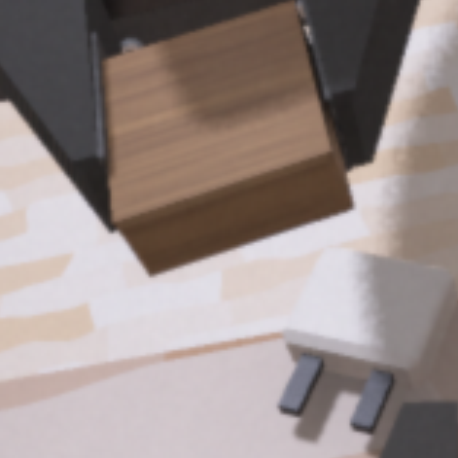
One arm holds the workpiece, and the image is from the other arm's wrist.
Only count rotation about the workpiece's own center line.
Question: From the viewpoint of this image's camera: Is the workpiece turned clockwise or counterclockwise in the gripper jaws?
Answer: Counterclockwise
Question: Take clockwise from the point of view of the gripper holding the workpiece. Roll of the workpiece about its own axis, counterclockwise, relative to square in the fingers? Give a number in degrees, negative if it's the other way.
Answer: -5
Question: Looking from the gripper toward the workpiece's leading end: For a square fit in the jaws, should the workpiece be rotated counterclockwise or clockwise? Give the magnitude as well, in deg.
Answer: 5 deg counterclockwise
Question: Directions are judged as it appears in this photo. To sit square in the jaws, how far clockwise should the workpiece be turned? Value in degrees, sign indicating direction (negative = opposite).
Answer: 5
